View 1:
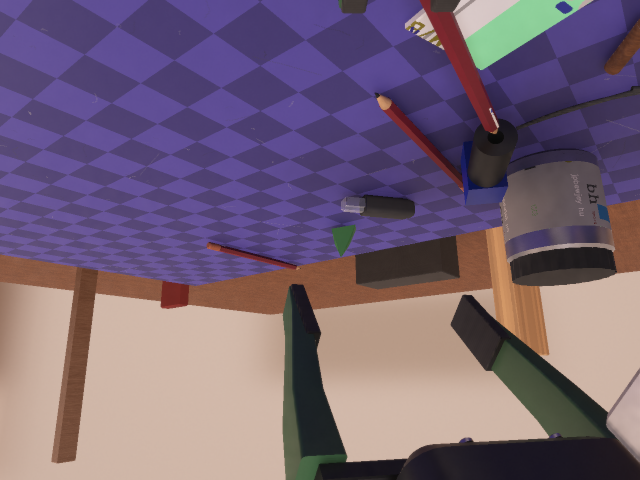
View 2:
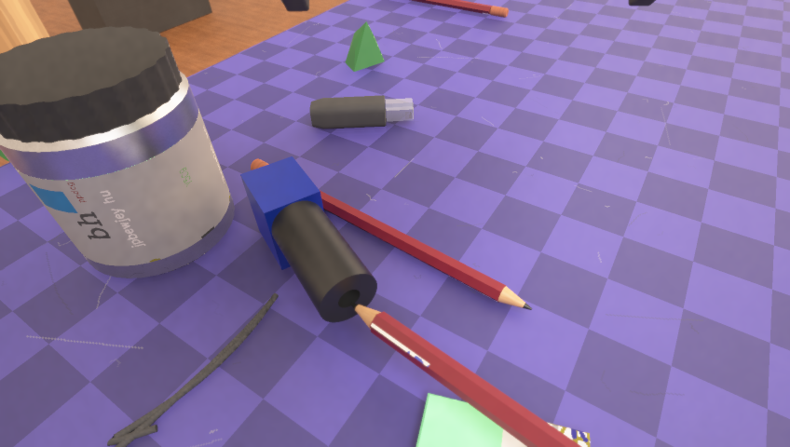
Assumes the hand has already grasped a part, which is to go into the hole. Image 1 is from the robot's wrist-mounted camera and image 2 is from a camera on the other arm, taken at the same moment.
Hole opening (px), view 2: [349, 298]

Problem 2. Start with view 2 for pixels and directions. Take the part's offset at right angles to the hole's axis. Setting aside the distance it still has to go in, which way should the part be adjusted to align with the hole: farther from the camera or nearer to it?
Nearer

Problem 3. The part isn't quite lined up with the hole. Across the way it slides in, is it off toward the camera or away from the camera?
away
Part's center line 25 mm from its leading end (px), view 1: [485, 112]
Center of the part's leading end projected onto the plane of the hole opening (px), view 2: [349, 300]
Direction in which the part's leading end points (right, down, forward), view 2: [-0.75, -0.40, 0.53]
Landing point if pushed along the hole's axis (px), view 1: [495, 135]
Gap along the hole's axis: 1.2 mm
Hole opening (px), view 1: [495, 137]
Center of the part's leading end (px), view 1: [495, 134]
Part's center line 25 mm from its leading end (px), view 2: [414, 347]

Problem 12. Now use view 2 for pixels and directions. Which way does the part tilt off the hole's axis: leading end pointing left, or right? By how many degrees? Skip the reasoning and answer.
17.2 degrees left

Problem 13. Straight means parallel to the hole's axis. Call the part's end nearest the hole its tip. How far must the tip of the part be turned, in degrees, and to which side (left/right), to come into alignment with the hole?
17.2 degrees, right
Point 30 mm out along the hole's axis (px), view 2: [401, 376]
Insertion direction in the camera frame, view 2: [-0.53, -0.58, 0.62]
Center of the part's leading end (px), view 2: [351, 303]

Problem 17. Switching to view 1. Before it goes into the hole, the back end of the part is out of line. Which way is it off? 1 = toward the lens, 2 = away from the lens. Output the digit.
1

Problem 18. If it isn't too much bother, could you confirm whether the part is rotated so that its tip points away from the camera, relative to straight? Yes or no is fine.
Yes
